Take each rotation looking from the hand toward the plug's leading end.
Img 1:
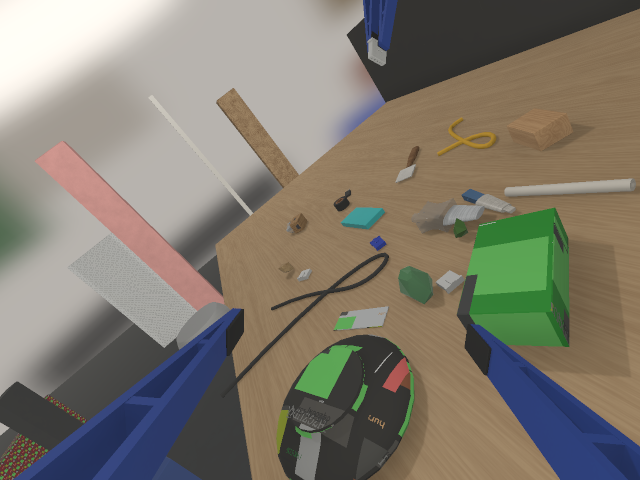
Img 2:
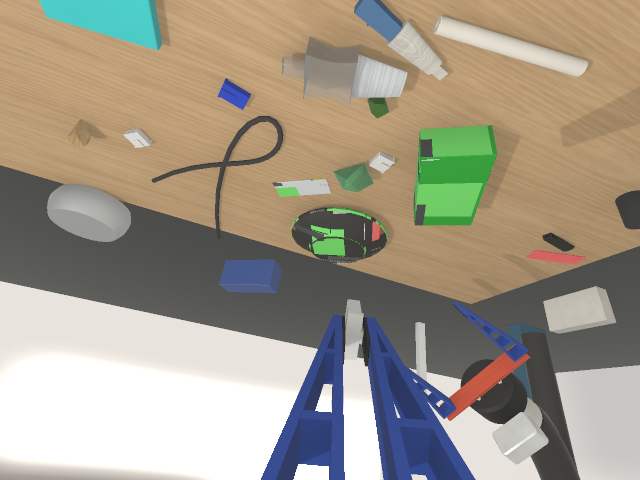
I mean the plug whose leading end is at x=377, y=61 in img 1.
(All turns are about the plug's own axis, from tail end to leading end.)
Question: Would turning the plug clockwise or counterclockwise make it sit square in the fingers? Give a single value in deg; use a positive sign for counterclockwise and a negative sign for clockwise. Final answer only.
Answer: 4.3
